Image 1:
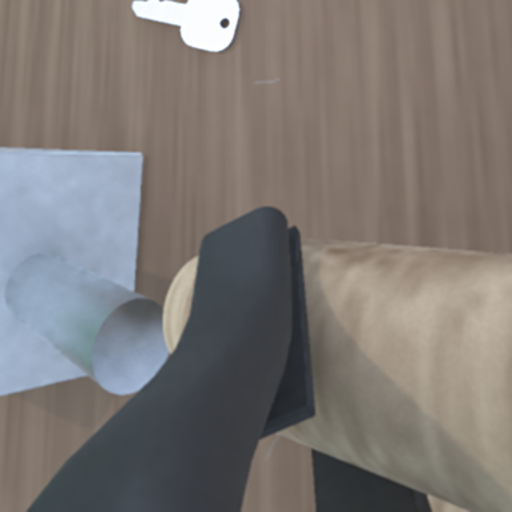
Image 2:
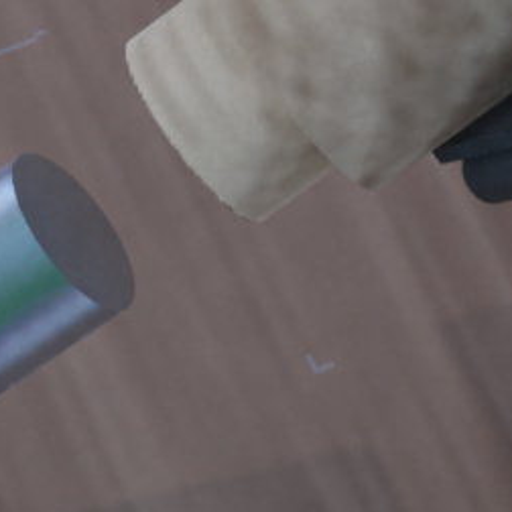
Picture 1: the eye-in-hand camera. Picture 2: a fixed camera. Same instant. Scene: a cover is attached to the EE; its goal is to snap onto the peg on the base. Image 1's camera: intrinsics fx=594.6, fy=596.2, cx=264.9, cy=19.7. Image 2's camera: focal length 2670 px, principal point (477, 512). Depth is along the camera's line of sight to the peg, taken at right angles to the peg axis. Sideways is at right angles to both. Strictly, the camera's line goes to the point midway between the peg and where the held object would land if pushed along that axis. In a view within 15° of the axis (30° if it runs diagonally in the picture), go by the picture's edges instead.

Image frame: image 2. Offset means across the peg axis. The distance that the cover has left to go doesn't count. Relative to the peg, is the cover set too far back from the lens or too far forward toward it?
Too far back from the lens, 13.0 mm.
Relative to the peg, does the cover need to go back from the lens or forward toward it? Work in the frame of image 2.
Forward toward the lens, 13.0 mm.
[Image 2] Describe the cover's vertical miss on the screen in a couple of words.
Too far up
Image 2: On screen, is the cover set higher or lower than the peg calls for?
higher
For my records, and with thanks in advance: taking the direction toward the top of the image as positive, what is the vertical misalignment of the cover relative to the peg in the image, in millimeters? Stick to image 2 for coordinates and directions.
+1.2 mm
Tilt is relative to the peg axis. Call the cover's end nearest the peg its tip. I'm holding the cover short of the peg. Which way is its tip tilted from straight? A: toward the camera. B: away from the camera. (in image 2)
A
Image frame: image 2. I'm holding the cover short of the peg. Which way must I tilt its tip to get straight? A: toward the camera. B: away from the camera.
B
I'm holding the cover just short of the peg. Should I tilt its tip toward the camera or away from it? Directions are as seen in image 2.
Away from the camera.
